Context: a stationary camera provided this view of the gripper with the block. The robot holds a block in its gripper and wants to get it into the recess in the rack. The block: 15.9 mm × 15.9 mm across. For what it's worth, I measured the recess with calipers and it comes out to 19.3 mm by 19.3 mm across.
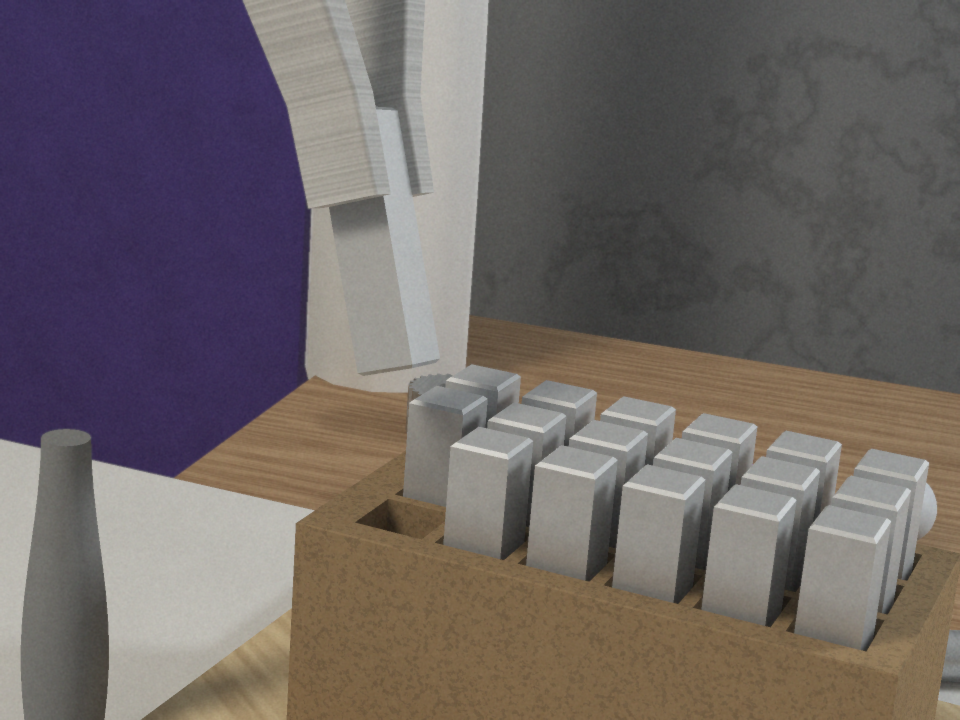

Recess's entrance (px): (404,518)
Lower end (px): (399,369)
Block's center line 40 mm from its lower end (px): (373,214)
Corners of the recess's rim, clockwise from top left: (354,522), (388,498), (453,514), (421,539)
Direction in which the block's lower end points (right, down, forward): [0.17, 0.99, 0.03]
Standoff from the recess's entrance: 4.03 cm
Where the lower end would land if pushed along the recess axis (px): (390,515)

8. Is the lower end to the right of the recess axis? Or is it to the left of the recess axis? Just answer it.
Left

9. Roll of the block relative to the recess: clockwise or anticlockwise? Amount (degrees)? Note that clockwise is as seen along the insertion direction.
0.0°

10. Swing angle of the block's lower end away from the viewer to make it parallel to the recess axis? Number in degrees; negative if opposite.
16.7

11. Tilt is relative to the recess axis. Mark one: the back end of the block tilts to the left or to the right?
left

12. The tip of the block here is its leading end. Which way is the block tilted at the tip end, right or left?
Right

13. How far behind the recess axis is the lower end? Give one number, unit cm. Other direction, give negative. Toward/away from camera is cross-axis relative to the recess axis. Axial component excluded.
0.18

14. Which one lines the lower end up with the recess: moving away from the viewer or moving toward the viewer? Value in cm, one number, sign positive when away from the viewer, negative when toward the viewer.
-0.18
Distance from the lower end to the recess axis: 0.42 cm
